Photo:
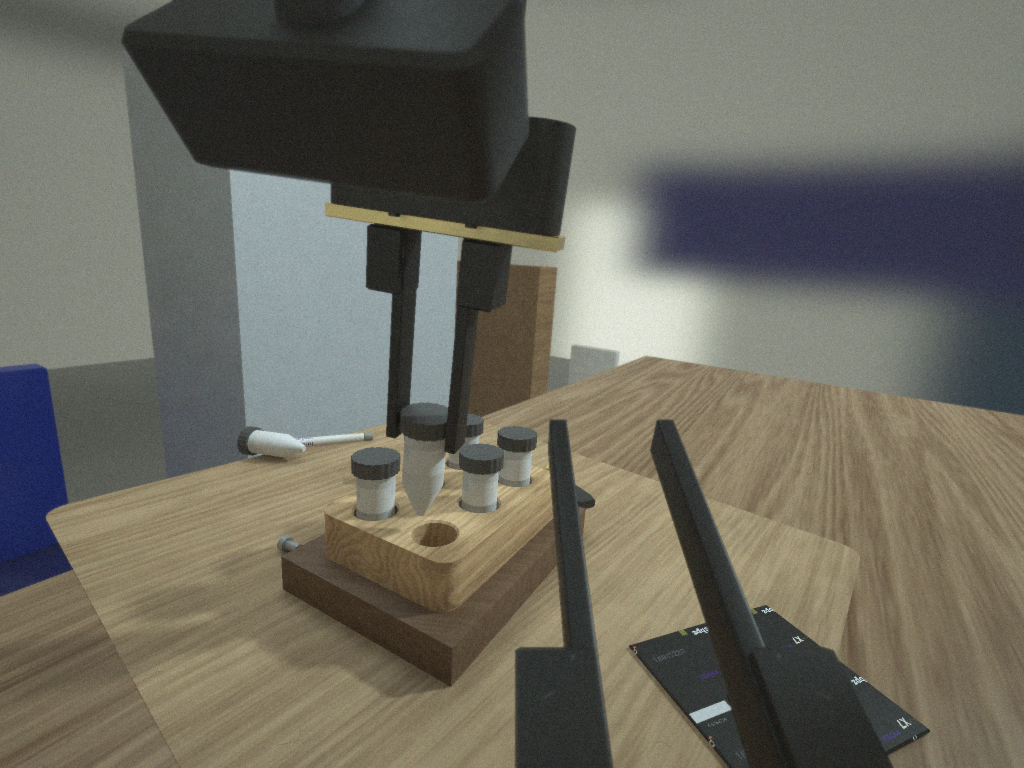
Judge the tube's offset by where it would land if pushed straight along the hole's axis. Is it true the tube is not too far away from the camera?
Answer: No

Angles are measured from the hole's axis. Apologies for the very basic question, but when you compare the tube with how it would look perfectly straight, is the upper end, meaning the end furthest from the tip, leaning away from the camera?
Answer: No

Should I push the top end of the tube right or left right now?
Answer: Left

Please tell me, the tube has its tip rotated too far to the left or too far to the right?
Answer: Too far to the left.

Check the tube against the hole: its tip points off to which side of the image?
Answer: Left

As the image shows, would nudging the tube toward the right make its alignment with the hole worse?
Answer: No

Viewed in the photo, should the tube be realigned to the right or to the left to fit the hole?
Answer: Right

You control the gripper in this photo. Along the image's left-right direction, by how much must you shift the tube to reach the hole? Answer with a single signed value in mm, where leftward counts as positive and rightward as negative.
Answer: -7.5 mm
